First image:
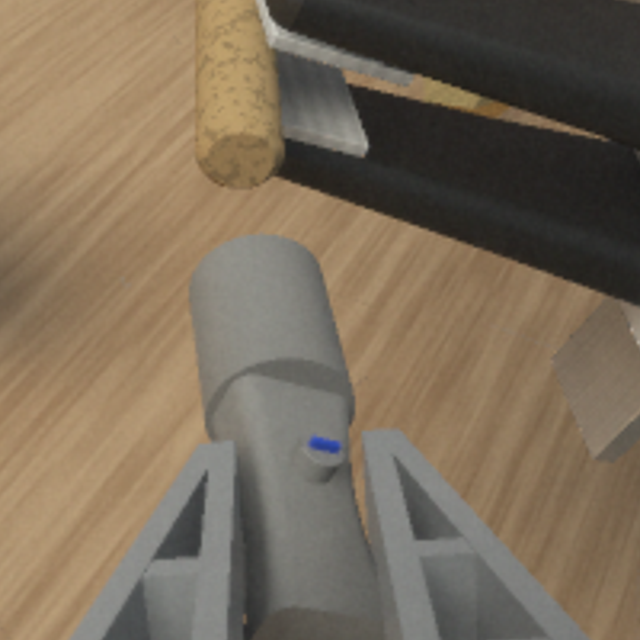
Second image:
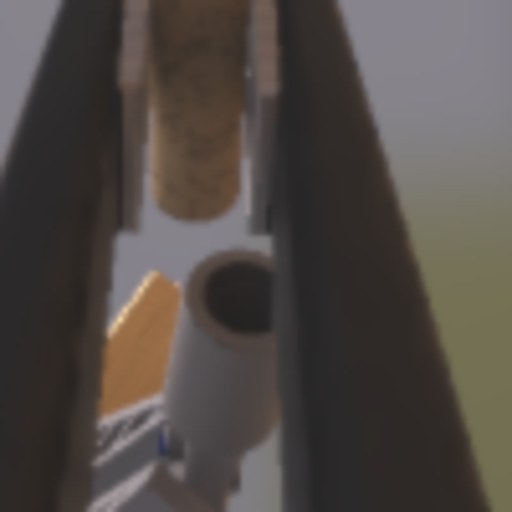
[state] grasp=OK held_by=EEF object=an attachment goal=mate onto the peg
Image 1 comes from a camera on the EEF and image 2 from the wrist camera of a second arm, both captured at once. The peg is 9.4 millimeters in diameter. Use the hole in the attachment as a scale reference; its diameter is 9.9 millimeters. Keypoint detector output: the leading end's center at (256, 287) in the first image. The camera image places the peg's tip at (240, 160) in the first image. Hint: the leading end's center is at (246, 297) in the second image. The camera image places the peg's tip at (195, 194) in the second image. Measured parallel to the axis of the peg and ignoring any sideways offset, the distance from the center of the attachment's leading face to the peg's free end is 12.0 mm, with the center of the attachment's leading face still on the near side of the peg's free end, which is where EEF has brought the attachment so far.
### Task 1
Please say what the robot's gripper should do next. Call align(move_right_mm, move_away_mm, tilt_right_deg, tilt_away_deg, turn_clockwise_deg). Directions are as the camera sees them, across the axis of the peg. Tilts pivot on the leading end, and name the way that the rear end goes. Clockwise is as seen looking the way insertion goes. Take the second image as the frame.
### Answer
align(-6.0, 3.9, 7, 3, 0)
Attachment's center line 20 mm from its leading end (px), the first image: (282, 425)
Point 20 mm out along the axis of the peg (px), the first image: (245, 293)
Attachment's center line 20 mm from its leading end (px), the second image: (219, 407)
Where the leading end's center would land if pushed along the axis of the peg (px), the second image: (251, 226)
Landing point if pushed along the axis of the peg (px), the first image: (252, 211)
